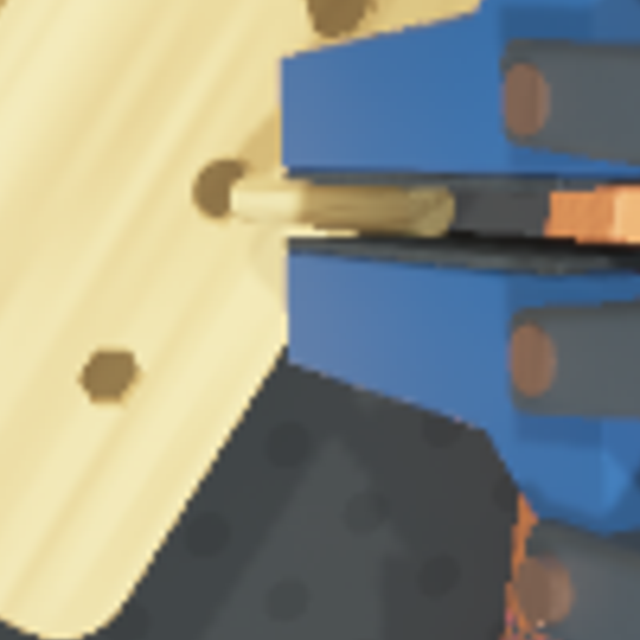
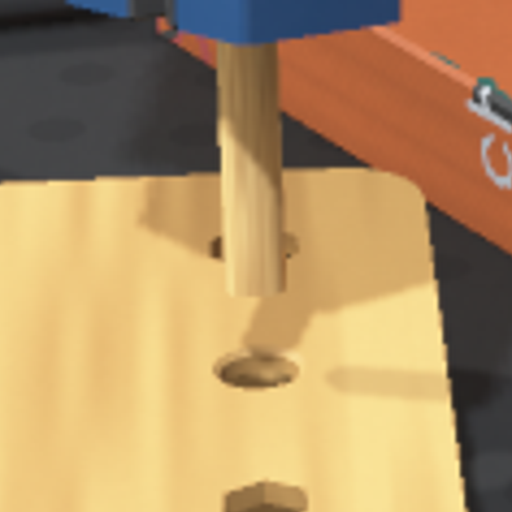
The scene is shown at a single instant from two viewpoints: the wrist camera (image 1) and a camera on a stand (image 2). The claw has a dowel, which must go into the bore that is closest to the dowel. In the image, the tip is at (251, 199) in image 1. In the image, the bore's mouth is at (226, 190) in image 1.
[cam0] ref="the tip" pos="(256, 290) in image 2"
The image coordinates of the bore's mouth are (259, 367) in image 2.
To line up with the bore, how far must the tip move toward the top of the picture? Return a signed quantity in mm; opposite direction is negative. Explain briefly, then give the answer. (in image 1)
Tip at (251, 199), bore at (226, 190)
Gap along the axis ≈ 6.1 mm
Pushed straight in, it lands at (229, 185)
Its miss has a component of 4.9 px toward the top of the picture
Scale that way ≈ 10.37 px/mm
Offset = 4.9 / 10.37 = 0.5 mm
=> -0.5

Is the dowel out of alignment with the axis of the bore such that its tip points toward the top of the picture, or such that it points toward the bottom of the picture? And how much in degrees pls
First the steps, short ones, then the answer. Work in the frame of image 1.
Tip at (251, 199)
30 mm back along its center line: (427, 208)
If it were straight, that would be at (382, 283)
The difference has a component of 67.8 px toward the top of the picture
At about 12.36 px/mm, that's 67.8 / 12.36 = 5.5 mm
Its back end leans asin(5.5 / 30) = 11° that way, so its tip points toward the bottom of the picture
=> Down, 11°

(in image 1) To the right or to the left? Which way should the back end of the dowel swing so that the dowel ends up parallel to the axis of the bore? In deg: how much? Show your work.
Tip at (251, 199)
30 mm back along its center line: (427, 208)
If it were straight, that would be at (382, 283)
The difference has a component of 48.3 px to the right
At about 11.76 px/mm, that's 48.3 / 11.76 = 4.1 mm
Its back end leans asin(4.1 / 30) = 8° that way, so its tip points to the left
=> Left, 8°

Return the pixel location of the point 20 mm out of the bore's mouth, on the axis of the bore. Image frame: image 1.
(303, 241)

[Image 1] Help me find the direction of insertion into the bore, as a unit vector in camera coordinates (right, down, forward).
[-0.37, -0.16, 0.92]

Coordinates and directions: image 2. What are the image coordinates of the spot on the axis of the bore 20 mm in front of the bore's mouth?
(248, 122)

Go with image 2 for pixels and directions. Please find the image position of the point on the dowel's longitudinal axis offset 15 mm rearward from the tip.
(249, 91)

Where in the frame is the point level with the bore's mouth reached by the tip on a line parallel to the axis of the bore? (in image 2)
(259, 363)

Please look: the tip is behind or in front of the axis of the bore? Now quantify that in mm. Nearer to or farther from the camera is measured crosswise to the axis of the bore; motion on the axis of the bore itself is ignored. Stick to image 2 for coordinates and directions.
Behind, 0.6 mm
